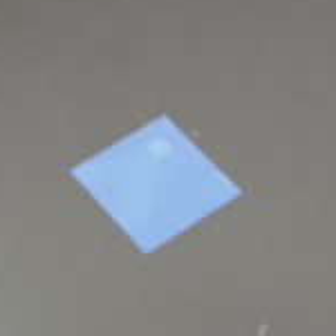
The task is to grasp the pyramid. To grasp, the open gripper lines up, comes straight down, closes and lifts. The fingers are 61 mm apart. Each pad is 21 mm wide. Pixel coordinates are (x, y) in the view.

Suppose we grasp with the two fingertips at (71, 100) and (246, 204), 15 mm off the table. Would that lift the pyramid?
No
